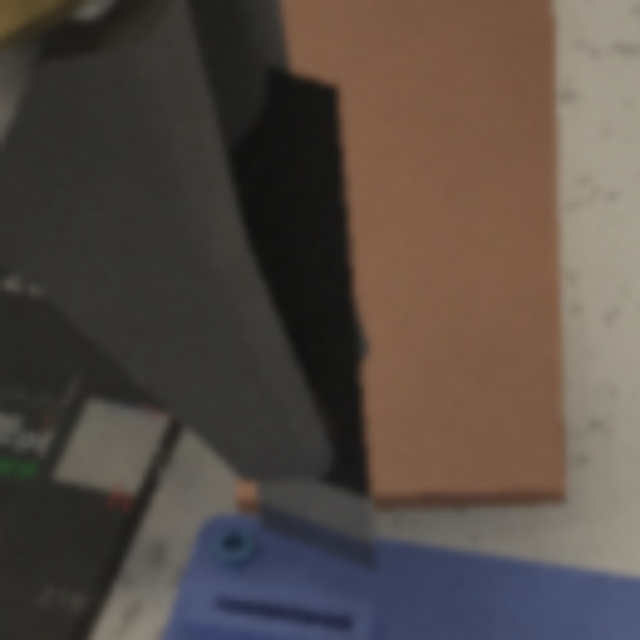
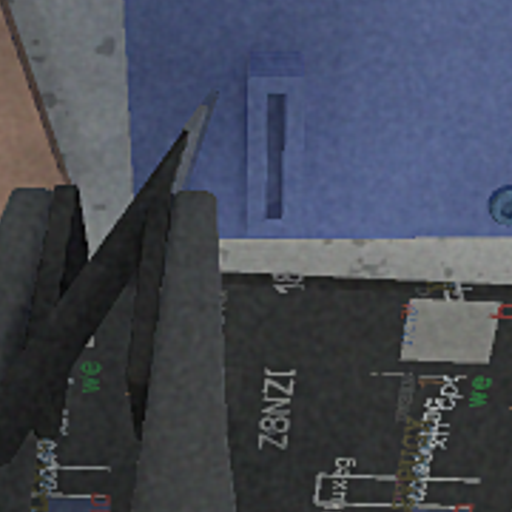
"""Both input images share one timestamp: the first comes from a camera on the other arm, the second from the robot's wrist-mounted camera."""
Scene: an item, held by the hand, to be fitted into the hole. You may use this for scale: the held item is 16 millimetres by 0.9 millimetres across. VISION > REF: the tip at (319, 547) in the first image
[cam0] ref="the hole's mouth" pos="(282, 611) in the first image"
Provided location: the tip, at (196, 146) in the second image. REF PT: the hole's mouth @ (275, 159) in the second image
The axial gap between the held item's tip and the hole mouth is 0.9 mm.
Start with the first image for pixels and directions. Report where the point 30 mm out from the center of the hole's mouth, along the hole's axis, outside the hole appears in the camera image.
(227, 445)
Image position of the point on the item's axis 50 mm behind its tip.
(276, 142)
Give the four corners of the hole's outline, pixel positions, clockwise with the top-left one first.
(214, 594), (354, 616), (350, 629), (210, 607)
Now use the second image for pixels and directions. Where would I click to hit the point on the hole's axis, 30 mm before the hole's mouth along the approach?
(286, 316)
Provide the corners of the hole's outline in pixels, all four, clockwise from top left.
(267, 95), (285, 95), (282, 220), (266, 220)
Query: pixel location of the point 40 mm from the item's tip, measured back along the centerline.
(50, 360)
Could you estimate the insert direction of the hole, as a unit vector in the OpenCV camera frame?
[-0.04, -0.49, 0.87]
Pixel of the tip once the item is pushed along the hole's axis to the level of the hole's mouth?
(197, 142)
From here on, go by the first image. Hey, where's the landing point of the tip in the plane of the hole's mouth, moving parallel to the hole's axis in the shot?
(321, 552)
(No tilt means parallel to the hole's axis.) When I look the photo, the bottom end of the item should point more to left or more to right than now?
right
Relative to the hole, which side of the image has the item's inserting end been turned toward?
Left
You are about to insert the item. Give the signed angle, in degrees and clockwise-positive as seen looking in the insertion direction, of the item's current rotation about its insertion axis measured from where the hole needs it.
+17°
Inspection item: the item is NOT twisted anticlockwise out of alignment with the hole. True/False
True
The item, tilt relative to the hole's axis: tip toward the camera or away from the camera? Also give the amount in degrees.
Toward, 15 degrees
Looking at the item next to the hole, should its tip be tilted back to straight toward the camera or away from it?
Its tip should be tilted back away from the camera.
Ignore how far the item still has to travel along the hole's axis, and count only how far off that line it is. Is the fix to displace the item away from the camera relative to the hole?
No
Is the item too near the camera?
No
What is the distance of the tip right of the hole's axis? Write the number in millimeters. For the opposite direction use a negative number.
6.4
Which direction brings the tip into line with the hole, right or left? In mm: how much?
Left, 6.4 mm
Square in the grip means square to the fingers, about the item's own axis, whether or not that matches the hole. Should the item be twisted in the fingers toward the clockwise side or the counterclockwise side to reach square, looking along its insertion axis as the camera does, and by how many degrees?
the counterclockwise side, 17 degrees
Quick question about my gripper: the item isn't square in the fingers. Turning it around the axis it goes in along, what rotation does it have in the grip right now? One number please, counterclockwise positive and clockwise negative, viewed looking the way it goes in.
-17°
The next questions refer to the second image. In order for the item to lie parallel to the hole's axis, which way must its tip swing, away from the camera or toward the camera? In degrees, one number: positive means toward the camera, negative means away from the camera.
1
